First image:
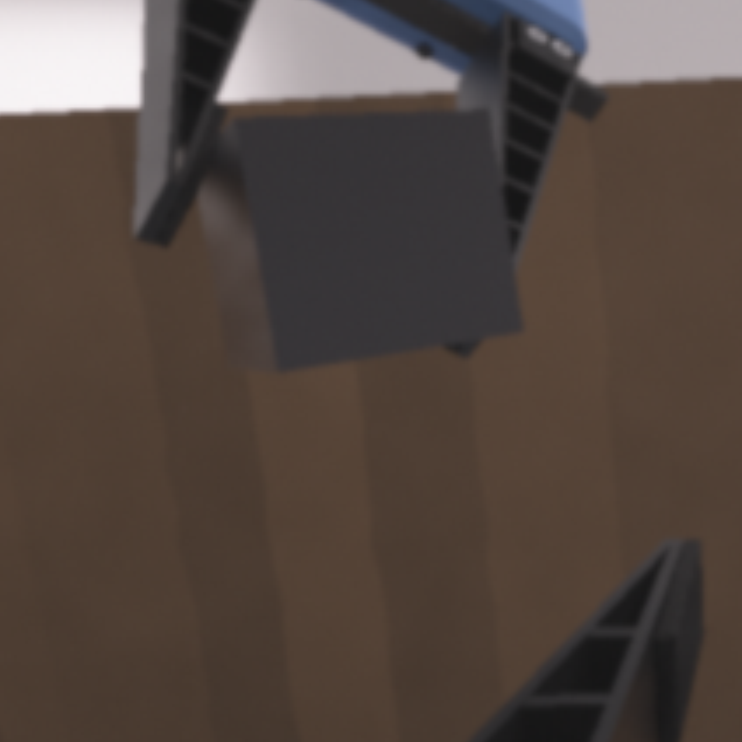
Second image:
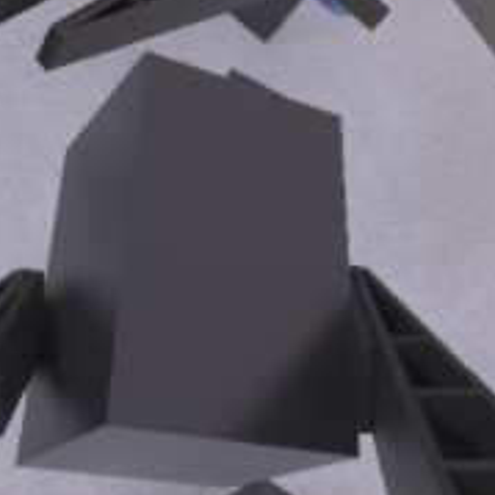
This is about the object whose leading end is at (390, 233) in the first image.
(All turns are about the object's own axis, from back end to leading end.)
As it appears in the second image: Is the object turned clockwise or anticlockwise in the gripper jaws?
Clockwise
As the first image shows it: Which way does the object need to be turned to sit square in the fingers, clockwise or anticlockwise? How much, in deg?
Clockwise, 30°
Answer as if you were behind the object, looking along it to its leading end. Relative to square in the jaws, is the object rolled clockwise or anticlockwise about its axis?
Clockwise
